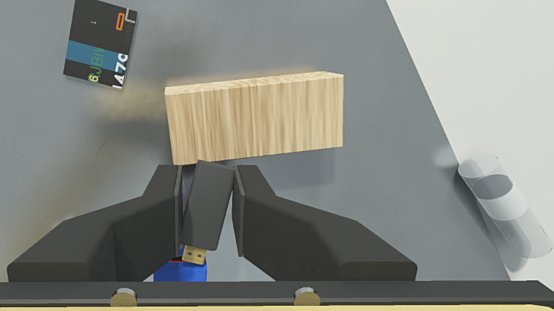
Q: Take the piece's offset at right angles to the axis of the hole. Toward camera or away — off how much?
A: 6.7 mm toward the camera.
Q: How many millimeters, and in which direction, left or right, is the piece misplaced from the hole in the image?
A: 4.8 mm, right
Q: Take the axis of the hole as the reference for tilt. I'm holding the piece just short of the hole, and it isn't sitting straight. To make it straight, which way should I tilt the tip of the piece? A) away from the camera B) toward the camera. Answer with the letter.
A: A
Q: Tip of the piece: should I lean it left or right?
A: Right.
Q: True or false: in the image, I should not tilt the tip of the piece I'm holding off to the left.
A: True
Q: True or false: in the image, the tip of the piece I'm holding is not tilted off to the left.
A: False
